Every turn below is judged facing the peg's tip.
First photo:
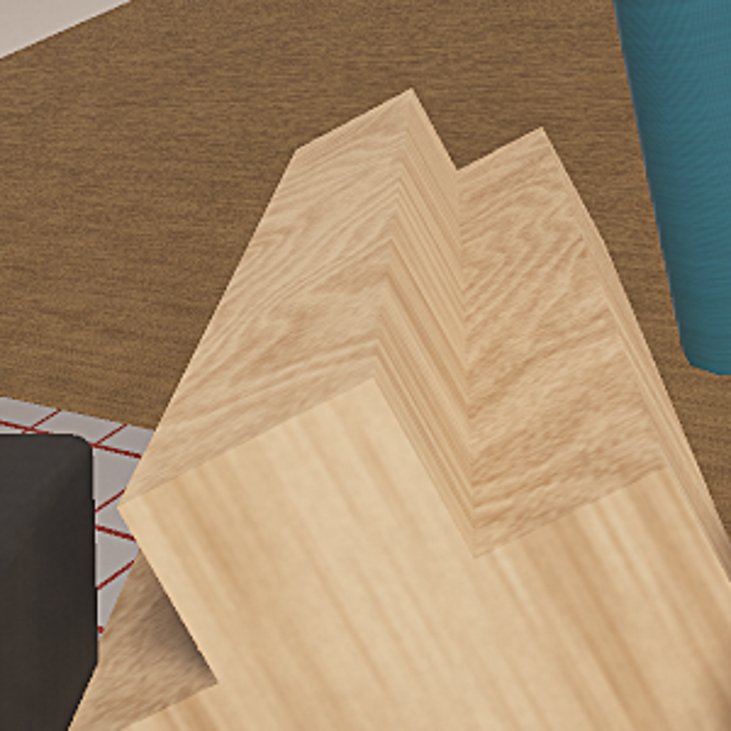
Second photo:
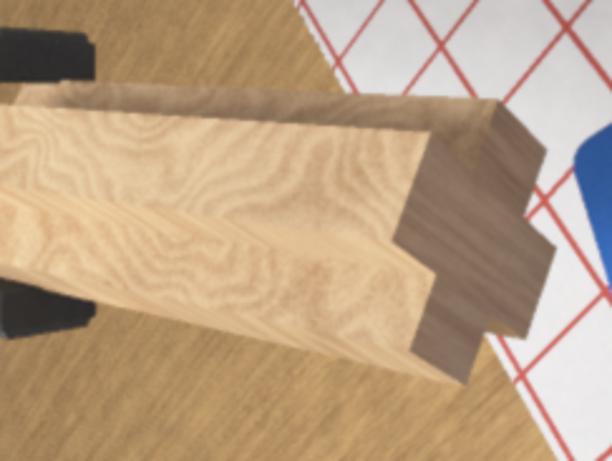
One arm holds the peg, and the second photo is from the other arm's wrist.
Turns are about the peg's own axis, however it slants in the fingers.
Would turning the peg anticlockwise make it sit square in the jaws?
Yes
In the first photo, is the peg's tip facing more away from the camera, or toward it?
Away
